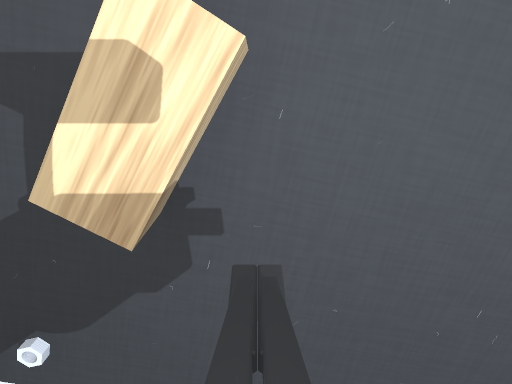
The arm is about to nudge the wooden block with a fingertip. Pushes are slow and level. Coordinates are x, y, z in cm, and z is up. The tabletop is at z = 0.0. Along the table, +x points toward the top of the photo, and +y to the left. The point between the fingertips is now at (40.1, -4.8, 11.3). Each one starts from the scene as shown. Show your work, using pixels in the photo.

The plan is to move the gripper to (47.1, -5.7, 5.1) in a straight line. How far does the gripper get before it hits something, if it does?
Path of the gripper's tip: (257, 273) to (277, 53)
Height above the table: 11.3 cm to 5.1 cm
Nothing is in the way.
Answer: All the way

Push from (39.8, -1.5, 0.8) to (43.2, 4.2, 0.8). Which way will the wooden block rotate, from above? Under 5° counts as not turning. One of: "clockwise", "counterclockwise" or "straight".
Center of mass: (146, 119)
Path: (206, 183) to (109, 129)
Looking along the push, its line passes 2.2 cm left of the center of mass.
Pushing on the left turns it clockwise.
Answer: clockwise

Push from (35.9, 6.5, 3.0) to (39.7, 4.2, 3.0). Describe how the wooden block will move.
Center of mass: (146, 119)
Path: (74, 254) to (101, 197)
Looking along the push, its line passes 0.3 cm left of the center of mass.
That leaves almost no lever to turn it.
Answer: It slides along with almost no turn.

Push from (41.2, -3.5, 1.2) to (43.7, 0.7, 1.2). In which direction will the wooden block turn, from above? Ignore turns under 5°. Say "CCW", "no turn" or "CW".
Center of mass: (146, 119)
Path: (235, 164) to (163, 122)
The line of the push goes through the center of mass.
That leaves almost no lever to turn it.
Answer: no turn

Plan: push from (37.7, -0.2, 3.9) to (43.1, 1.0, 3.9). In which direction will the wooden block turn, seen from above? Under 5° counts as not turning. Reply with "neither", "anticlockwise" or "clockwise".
Center of mass: (146, 119)
Path: (175, 234) to (143, 140)
The line of the push goes through the center of mass.
The fingertip meets that side 47° from head-on, so it slides along it, and the force ends up left of the center of mass.
That turns it clockwise.
Answer: clockwise

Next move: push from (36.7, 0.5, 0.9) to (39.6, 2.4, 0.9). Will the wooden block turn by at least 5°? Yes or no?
Center of mass: (146, 119)
Path: (177, 227) to (144, 186)
Looking along the push, its line passes 3.4 cm left of the center of mass.
Pushing on the left turns it clockwise.
Answer: Yes
